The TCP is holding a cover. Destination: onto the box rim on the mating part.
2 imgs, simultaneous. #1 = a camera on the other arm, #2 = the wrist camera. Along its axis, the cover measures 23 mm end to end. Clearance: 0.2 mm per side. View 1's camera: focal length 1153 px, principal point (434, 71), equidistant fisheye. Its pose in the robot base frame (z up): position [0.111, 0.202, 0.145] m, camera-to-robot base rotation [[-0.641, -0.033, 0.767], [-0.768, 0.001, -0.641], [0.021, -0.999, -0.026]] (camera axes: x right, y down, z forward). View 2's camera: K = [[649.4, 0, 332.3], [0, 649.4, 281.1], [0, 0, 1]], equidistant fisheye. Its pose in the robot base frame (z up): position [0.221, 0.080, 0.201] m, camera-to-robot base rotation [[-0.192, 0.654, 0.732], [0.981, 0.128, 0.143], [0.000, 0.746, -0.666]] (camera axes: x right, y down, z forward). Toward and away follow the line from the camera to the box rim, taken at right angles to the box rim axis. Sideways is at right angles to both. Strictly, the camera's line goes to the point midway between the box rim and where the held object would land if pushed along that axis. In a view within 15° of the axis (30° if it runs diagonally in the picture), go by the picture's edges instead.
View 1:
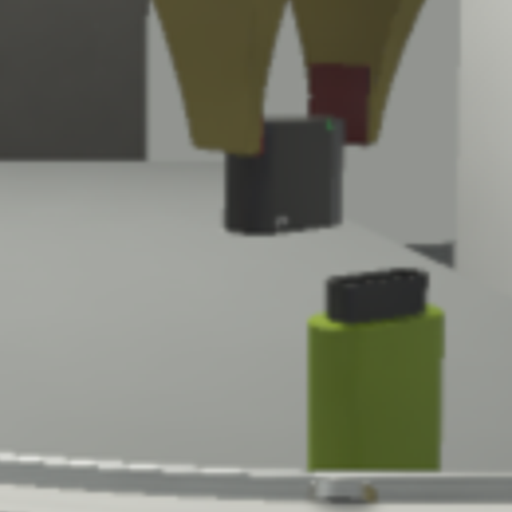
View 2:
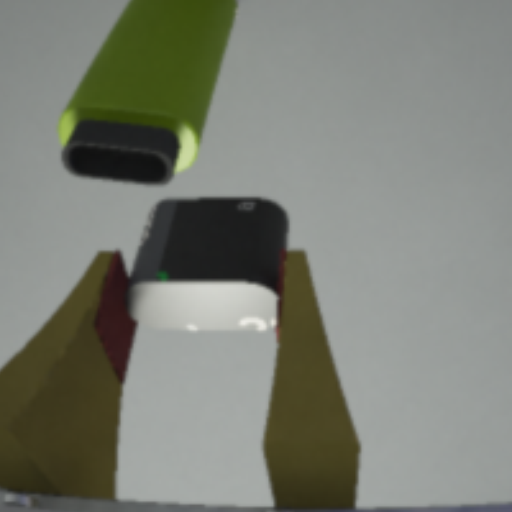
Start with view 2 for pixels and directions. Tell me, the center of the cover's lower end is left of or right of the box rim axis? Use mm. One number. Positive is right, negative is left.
+23.9

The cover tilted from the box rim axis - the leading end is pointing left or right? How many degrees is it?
Right, 1°

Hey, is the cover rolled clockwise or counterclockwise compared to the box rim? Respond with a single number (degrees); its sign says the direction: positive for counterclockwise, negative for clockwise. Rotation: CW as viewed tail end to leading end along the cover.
+11

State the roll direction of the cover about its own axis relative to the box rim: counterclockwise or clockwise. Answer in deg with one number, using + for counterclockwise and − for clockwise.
+11

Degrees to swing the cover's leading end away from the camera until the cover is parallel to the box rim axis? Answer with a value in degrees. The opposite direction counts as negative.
0

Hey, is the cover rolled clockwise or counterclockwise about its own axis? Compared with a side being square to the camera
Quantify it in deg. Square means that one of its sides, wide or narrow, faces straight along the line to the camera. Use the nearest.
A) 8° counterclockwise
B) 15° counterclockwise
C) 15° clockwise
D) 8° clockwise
B

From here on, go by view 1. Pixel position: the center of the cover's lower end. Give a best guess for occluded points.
(284, 227)

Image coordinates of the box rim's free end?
(378, 275)

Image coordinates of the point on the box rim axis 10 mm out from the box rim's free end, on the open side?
(378, 231)

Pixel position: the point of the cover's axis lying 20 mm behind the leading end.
(286, 131)

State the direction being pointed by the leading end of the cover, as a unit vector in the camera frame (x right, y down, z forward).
[-0.03, 1.00, 0.02]

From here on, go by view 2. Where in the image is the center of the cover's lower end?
(218, 221)

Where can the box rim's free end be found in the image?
(116, 164)

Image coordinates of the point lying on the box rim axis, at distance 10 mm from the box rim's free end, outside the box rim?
(105, 194)

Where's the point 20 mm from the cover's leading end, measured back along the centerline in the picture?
(203, 296)

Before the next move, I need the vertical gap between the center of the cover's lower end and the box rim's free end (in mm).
12.8 mm

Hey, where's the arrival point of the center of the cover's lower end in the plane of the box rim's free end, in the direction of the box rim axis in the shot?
(225, 180)

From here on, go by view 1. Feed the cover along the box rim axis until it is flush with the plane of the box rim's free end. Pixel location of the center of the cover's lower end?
(283, 287)
